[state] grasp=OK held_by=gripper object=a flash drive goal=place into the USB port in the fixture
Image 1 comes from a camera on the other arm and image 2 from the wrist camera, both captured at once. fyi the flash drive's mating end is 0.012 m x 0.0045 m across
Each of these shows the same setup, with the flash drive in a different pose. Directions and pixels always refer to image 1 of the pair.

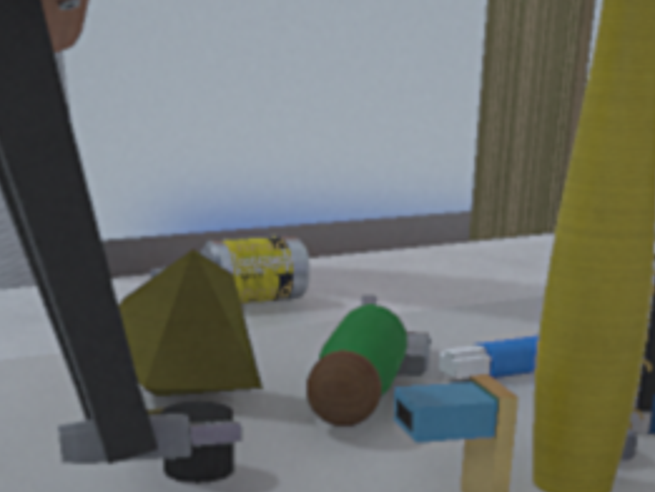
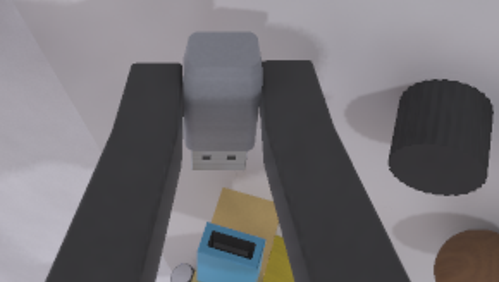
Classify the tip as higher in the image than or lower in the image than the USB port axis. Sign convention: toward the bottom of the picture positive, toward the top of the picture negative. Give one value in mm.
1
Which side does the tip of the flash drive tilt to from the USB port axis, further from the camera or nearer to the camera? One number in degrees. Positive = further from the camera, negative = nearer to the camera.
0
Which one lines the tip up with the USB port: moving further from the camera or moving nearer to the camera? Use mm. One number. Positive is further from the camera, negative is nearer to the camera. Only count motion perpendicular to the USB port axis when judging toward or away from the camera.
5
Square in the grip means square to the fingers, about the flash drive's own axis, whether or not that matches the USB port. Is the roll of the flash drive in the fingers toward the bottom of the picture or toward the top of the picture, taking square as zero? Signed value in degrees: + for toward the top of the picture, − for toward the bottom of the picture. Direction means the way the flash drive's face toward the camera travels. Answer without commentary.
0
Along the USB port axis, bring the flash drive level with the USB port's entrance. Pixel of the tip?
(410, 417)

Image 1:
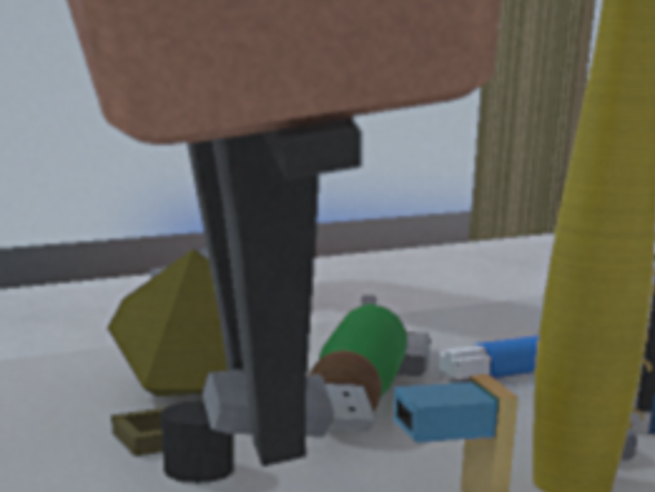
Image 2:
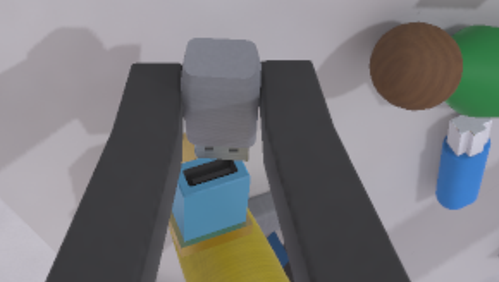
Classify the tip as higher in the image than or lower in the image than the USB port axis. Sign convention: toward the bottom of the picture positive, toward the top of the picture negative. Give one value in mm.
-2
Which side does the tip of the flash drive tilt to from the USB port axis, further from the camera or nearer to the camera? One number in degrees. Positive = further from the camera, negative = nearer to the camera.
9
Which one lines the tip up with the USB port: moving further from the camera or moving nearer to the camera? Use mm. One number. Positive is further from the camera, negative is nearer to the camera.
-2
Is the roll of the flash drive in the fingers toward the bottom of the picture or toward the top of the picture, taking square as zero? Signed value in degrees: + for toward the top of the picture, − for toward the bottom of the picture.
-5
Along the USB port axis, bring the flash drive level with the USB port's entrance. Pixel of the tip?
(401, 406)
